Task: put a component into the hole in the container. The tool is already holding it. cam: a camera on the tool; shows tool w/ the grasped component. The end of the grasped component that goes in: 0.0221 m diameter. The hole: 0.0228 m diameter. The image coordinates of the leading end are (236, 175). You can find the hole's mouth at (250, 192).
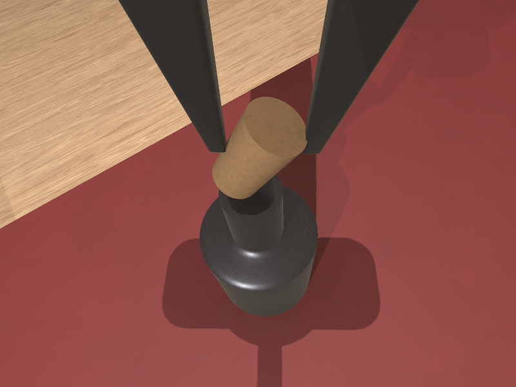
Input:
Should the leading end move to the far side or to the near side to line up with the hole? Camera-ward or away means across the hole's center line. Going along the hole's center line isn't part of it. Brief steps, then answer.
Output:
Leading end at (236, 175), hole at (250, 192)
Gap along the axis ≈ 11.4 mm
Pushed straight in, it lands at (239, 189)
Its miss has a component of 4.7 px to the far side
Scale that way ≈ 1.93 px/mm
Offset = 4.7 / 1.93 = 2.4 mm
=> Near side
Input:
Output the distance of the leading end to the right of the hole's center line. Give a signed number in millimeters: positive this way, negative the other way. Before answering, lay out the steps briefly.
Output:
Leading end at (236, 175), hole at (250, 192)
Gap along the axis ≈ 11.4 mm
Pushed straight in, it lands at (239, 189)
Its miss has a component of 10.2 px left
Scale that way ≈ 2.25 px/mm
Offset = 10.2 / 2.25 = 4.5 mm
=> -4.5
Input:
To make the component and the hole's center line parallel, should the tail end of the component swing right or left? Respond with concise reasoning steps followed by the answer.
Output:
Leading end at (236, 175)
30 mm back along its center line: (268, 137)
If it were straight, that would be at (224, 128)
The difference has a component of 40.7 px right
At about 2.91 px/mm, that's 40.7 / 2.91 = 14.0 mm
Its tail end leans asin(14.0 / 30) = 28° that way, so its leading end points left
=> Left
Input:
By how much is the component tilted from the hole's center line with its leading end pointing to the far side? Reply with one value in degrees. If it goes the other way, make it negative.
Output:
10
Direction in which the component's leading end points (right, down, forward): [-0.42, 0.39, 0.82]
